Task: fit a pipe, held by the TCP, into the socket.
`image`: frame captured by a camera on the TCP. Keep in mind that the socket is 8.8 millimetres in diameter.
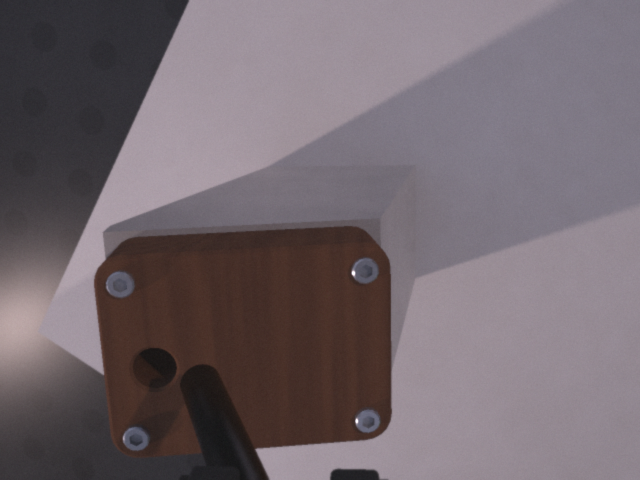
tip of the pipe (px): [200, 383]
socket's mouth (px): [154, 369]
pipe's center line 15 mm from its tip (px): [216, 422]
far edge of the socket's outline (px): [149, 388]
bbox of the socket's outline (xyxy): [132, 348, 176, 389]
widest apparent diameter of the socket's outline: 44 px
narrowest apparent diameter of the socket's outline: 40 px
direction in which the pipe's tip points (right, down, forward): [-0.33, -0.25, 0.91]
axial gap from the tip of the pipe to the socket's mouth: 11.3 mm
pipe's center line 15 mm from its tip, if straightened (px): [193, 421]
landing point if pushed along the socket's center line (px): [204, 359]

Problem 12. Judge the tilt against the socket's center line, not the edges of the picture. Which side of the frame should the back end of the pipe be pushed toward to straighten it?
Left

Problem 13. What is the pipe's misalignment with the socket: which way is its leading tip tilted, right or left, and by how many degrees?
Left, 14 degrees

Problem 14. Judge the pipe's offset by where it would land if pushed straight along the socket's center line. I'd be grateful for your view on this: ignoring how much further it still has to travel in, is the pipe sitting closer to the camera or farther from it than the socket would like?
closer

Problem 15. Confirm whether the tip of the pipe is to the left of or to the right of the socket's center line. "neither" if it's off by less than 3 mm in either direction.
right

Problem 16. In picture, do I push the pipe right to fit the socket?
No
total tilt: 14 degrees
